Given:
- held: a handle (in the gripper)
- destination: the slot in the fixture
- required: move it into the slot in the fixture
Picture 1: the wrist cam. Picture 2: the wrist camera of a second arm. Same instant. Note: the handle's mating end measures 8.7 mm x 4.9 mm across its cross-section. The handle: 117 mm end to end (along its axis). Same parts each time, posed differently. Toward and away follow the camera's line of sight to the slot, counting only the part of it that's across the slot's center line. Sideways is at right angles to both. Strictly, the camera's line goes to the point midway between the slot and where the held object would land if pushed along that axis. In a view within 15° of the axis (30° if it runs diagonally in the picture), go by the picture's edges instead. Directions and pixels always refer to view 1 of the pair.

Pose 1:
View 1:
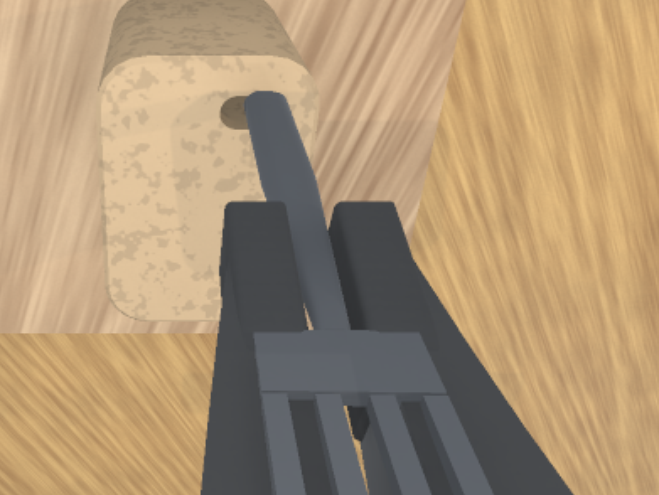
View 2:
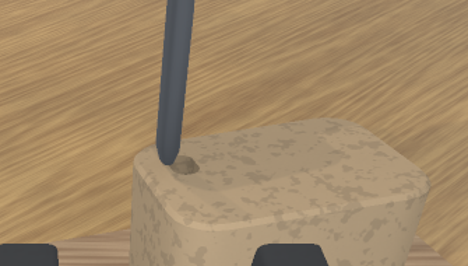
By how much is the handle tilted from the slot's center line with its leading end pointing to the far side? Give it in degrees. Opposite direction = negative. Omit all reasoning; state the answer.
0

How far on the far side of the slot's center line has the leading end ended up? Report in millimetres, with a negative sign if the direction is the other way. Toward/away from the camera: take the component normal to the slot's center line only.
-2.0

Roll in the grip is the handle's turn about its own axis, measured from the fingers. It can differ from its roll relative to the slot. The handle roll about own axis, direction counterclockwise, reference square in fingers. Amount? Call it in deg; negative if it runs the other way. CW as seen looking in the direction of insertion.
0

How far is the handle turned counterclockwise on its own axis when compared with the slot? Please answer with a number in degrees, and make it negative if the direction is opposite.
0
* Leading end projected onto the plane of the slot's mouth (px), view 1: [263, 97]

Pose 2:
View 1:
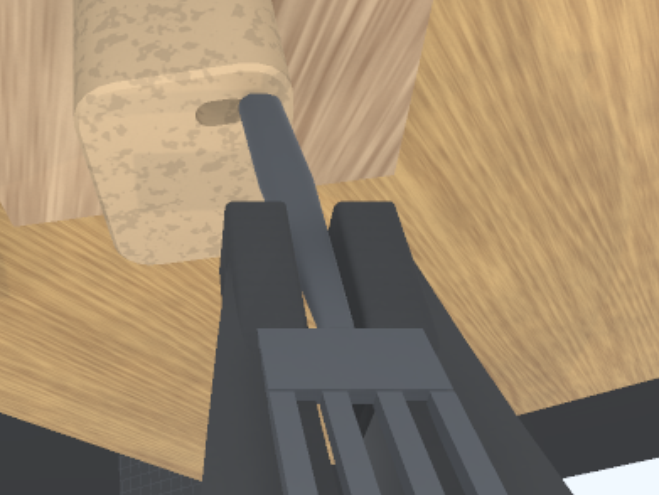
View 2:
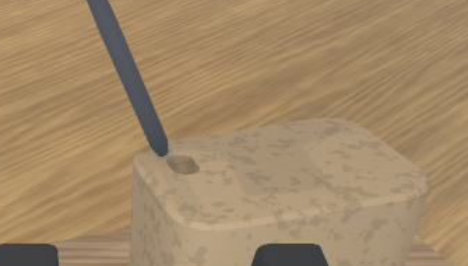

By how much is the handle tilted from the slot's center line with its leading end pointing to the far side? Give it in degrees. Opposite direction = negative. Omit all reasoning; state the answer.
24

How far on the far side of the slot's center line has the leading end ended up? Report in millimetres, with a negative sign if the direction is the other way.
-2.2

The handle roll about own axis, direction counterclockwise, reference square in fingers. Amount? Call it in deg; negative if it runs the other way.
0

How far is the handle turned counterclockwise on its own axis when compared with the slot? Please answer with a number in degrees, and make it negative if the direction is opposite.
-9
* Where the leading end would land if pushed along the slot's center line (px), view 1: [257, 97]

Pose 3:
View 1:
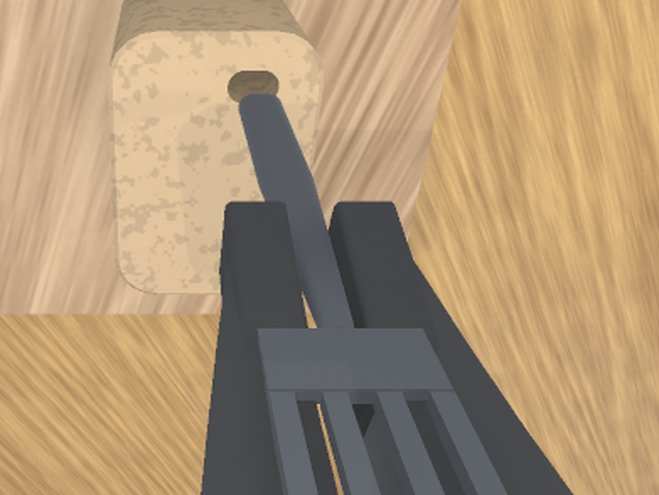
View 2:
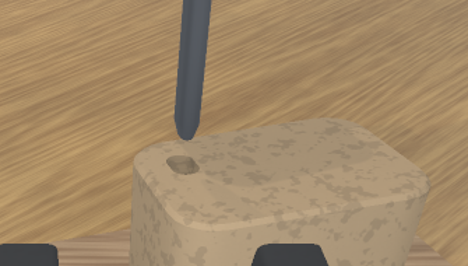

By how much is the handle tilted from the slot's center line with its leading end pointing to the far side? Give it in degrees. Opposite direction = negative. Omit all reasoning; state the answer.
0

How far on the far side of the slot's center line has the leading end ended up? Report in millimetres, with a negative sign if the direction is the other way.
0.0

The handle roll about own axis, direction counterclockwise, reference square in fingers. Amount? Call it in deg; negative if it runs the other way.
0

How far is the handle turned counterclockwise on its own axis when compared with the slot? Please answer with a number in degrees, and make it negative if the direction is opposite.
0
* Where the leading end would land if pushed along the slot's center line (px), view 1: [253, 87]

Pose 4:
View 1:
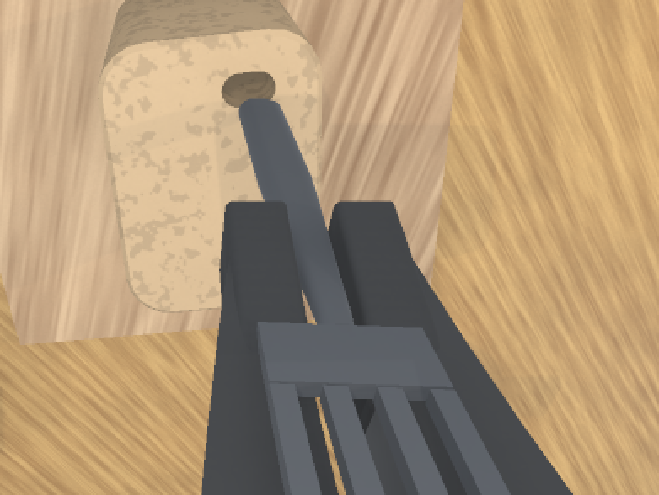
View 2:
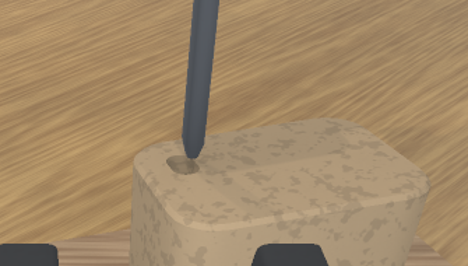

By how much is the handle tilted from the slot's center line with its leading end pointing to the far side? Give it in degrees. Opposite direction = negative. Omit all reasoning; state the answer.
0

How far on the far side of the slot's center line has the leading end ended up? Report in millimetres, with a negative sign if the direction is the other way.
3.2

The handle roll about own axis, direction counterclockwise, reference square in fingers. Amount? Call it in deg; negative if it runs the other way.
-3

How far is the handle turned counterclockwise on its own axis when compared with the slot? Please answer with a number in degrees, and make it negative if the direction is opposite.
-9
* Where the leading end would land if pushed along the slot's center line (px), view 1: [256, 102]
